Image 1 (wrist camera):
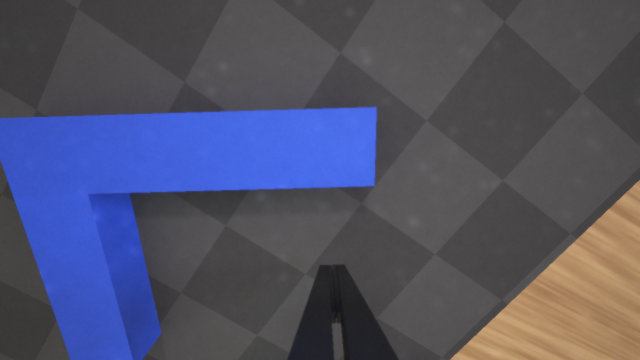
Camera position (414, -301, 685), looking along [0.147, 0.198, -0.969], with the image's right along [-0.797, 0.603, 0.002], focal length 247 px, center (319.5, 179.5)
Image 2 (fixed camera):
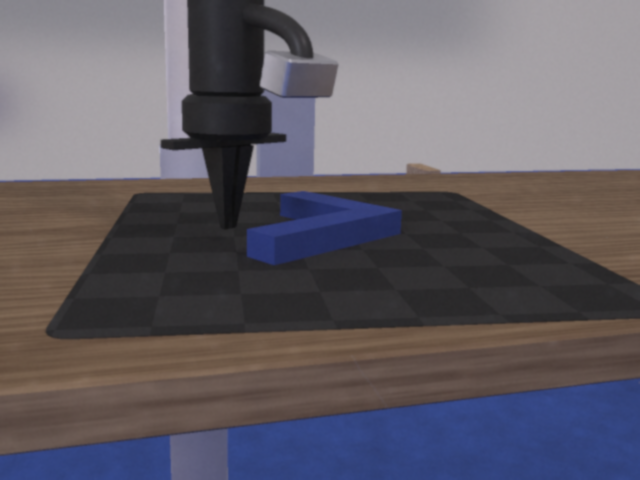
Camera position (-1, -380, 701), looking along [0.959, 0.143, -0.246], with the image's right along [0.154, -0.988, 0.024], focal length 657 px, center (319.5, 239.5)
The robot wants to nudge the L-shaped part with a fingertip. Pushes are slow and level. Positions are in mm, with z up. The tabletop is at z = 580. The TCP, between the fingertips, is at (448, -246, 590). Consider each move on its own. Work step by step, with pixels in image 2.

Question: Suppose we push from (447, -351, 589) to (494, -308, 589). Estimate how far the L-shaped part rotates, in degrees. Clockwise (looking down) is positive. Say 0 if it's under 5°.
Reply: Center of mass: (328, 222)
Path: (372, 238) to (322, 220)
Looking along the push, its line passes 1 mm right of the center of mass.
That leaves almost no lever to turn it.
Answer: 0

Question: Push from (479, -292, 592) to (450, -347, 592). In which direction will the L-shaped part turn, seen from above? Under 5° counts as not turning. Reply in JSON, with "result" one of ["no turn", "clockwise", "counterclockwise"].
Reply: Center of mass: (328, 222)
Path: (299, 219) to (367, 232)
Looking along the push, its line passes 17 mm right of the center of mass.
Pushing on the right turns it counterclockwise.
Answer: {"result": "counterclockwise"}

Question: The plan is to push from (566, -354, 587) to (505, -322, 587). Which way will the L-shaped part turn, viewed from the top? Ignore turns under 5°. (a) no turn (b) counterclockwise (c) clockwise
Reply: Center of mass: (328, 222)
Path: (386, 208) to (341, 221)
Looking along the push, its line passes 1 mm right of the center of mass.
That leaves almost no lever to turn it.
Answer: a

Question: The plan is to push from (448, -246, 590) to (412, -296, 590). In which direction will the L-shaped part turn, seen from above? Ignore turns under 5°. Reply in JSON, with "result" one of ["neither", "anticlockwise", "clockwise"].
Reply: Center of mass: (328, 222)
Path: (228, 228) to (286, 244)
Looking along the push, its line passes 71 mm right of the center of mass.
Pushing on the right turns it counterclockwise.
Answer: {"result": "anticlockwise"}

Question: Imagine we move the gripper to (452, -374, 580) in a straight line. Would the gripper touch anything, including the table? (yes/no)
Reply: Path of the gripper's tip: (228, 228) to (405, 251)
Height above the table: 10 mm to 0 mm
After 45 mm, a finger hits the L-shaped part at (300, 219).
Answer: yes

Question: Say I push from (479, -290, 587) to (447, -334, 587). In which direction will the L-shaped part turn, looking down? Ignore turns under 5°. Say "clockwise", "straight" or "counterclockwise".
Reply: Center of mass: (328, 222)
Path: (296, 226) to (349, 239)
Looking along the push, its line passes 20 mm right of the center of mass.
Pushing on the right turns it counterclockwise.
Answer: counterclockwise
